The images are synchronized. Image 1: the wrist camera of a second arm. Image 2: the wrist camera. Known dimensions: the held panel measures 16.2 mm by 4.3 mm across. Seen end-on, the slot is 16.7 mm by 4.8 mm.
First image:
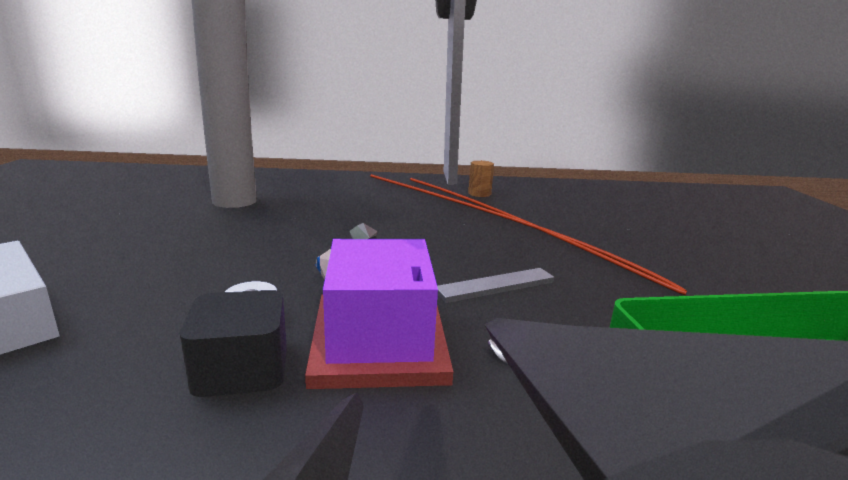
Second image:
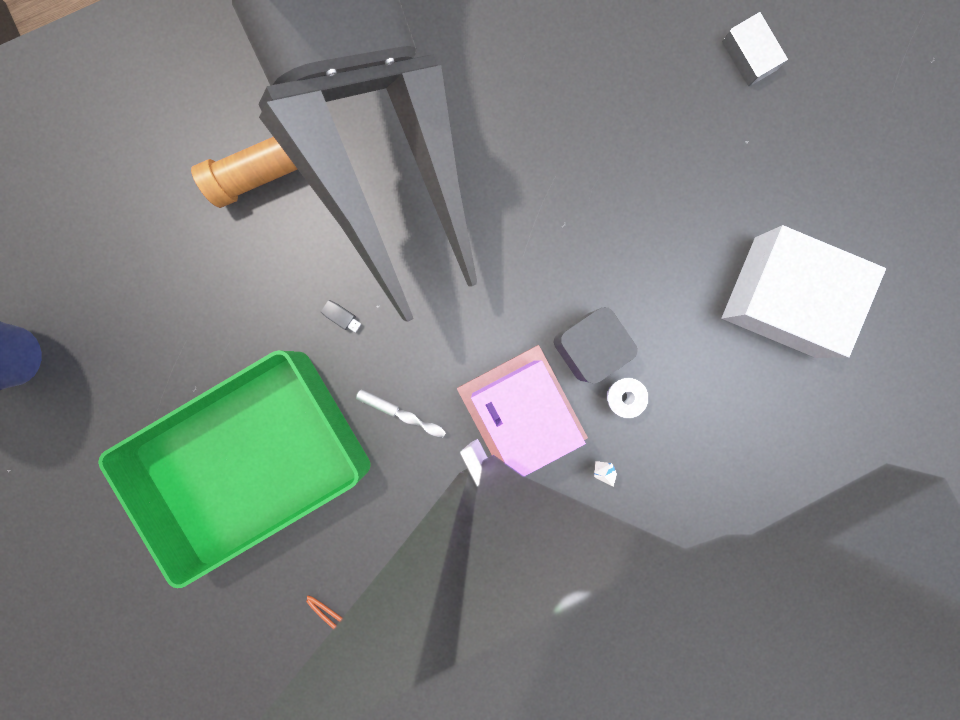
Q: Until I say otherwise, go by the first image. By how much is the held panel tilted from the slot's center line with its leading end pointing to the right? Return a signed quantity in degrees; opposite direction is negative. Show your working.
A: Leading end at [450, 178]
50 mm back along its center line: [454, 70]
If it were straight, that would be at [457, 67]
The difference has a component of 3.5 px to the left
At about 2.3 px/mm, that's 3.5 / 2.3 = 1.5 mm
Its back end leans asin(1.5 / 50) = 2° that way, so its leading end points to the right
Answer: 2
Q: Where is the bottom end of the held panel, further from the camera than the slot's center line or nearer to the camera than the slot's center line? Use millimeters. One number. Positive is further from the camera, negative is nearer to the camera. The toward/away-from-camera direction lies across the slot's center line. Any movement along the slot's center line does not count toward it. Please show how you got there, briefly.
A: Leading end at [450, 178], slot at [416, 273]
Gap along the axis ≈ 46.0 mm
Pushed straight in, it lands at [444, 265]
Its miss has a component of 10.1 px further from the camera
Scale that way ≈ 0.85 px/mm
Offset = 10.1 / 0.85 = 11.9 mm
Answer: 11.9
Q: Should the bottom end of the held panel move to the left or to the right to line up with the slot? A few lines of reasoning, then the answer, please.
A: Leading end at [450, 178], slot at [416, 273]
Gap along the axis ≈ 46.0 mm
Pushed straight in, it lands at [444, 265]
Its miss has a component of 27.0 px to the right
Scale that way ≈ 1.99 px/mm
Offset = 27.0 / 1.99 = 13.6 mm
Answer: Left
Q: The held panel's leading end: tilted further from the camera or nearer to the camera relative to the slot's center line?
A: Further
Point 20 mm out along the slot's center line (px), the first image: [418, 236]
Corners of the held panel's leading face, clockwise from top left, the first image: [443, 171], [452, 171], [457, 185], [448, 185]
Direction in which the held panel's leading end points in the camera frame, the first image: [-0.01, 0.86, 0.51]
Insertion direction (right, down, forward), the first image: [-0.04, 0.93, 0.37]
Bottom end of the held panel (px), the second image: [481, 453]
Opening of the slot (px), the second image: [494, 414]
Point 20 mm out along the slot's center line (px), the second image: [495, 418]
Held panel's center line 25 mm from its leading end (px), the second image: [480, 457]
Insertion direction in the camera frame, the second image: [0.00, 0.00, 1.00]
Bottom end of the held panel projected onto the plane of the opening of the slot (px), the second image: [480, 438]
